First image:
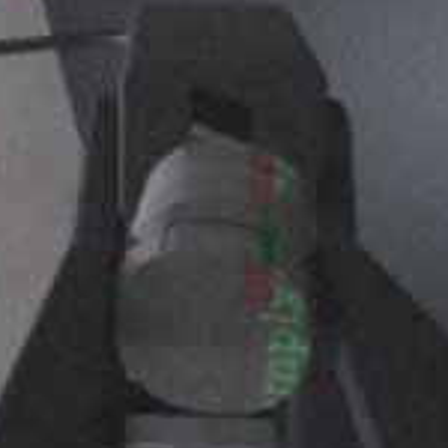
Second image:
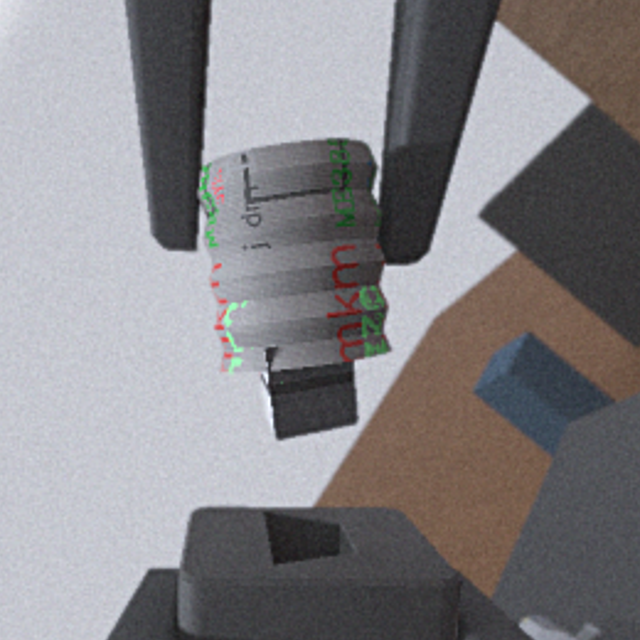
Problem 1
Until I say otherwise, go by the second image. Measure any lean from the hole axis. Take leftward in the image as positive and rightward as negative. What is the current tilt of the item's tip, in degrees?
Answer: -7°

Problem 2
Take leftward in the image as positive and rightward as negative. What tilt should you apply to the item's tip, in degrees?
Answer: 7°

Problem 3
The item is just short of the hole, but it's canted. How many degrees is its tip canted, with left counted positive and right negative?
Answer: -7°
